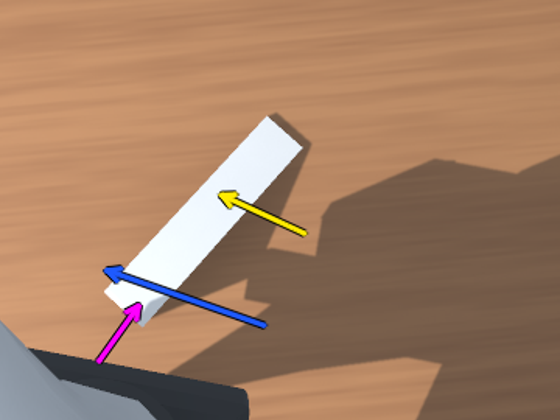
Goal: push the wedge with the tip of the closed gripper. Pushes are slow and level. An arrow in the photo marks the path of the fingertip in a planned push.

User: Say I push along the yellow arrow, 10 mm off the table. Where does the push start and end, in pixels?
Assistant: From (304, 233) to (221, 195)

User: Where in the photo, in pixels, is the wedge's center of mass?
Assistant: (186, 240)

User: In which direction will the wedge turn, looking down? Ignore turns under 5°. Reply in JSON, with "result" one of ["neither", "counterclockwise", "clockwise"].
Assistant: {"result": "counterclockwise"}
